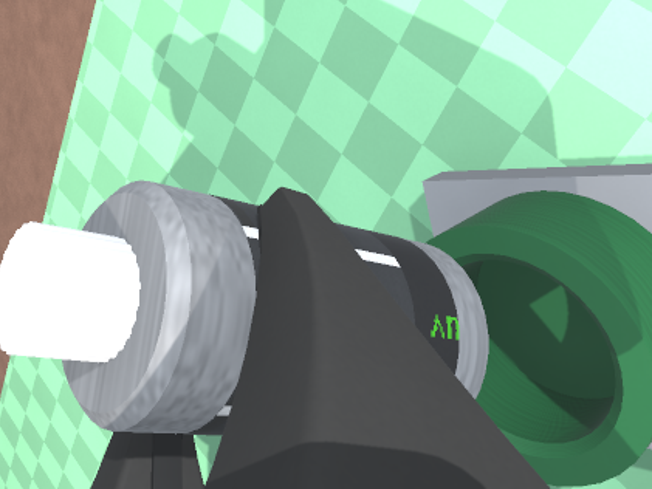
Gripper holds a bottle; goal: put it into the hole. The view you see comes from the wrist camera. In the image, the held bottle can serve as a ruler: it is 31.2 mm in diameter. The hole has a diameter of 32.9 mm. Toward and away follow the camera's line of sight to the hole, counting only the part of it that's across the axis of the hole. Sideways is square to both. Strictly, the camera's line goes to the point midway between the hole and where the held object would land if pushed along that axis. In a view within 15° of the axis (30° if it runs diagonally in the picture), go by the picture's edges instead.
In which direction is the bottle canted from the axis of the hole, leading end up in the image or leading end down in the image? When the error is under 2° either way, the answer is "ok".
down
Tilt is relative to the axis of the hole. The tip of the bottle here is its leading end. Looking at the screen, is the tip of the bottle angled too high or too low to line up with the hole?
Too low
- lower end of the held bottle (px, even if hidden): (412, 339)
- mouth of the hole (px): (509, 355)
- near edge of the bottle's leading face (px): (475, 298)
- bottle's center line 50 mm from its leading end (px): (153, 304)
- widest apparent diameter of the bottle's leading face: 173 px
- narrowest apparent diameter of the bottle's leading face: 133 px
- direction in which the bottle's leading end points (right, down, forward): [0.83, 0.23, 0.51]
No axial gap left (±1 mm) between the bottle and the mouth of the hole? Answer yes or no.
no
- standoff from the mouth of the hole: 18 mm
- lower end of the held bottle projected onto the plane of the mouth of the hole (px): (468, 300)
